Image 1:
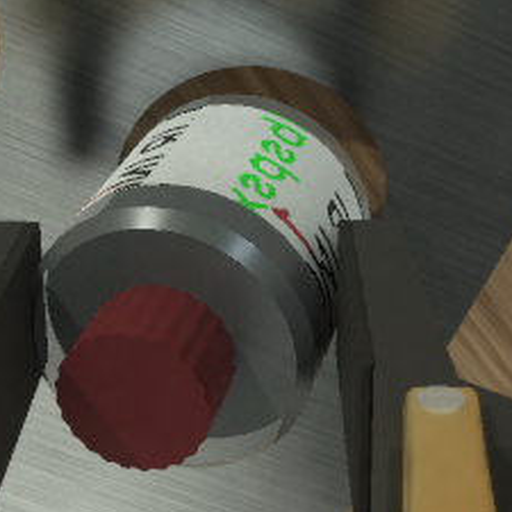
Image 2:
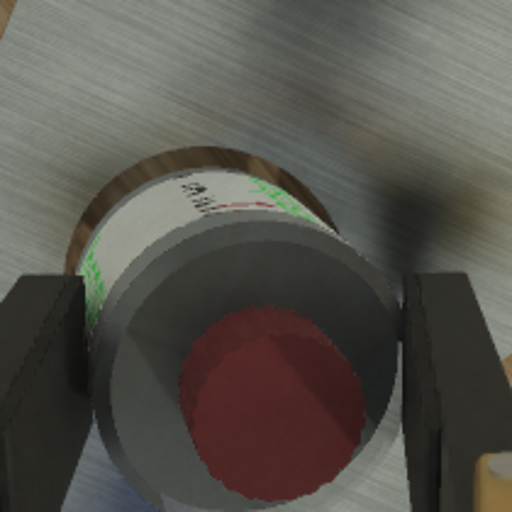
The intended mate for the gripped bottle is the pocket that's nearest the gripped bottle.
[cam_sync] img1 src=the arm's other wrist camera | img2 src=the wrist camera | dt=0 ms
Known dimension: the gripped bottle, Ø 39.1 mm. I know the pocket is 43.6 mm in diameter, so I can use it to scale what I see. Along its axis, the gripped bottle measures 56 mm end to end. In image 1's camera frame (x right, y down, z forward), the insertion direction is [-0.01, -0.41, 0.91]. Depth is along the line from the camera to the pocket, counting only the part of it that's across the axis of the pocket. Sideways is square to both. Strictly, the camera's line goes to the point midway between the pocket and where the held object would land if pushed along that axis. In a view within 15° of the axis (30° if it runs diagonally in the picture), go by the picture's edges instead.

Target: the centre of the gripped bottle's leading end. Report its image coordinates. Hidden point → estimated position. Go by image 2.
(205, 294)
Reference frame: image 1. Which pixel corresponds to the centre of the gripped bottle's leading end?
(249, 205)
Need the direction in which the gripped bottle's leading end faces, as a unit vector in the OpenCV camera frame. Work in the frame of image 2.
[-0.24, -0.19, 0.95]
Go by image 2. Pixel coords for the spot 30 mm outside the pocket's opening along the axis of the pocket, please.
(186, 345)
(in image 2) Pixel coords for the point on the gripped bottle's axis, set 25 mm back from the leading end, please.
(233, 341)
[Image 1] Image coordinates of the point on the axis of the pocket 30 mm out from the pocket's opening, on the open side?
(247, 284)
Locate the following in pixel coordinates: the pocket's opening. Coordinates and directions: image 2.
(207, 288)
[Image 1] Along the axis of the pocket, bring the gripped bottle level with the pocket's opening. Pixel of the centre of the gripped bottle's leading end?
(250, 193)
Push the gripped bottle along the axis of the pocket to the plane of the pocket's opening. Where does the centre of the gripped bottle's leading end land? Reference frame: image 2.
(207, 287)
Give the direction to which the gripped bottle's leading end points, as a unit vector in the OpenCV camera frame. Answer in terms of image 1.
[0.23, -0.40, 0.89]
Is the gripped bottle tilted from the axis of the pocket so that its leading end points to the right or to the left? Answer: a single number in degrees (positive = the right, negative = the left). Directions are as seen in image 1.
14
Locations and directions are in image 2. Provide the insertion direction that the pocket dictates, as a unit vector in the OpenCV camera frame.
[-0.01, -0.20, 0.98]
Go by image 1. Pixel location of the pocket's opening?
(250, 193)
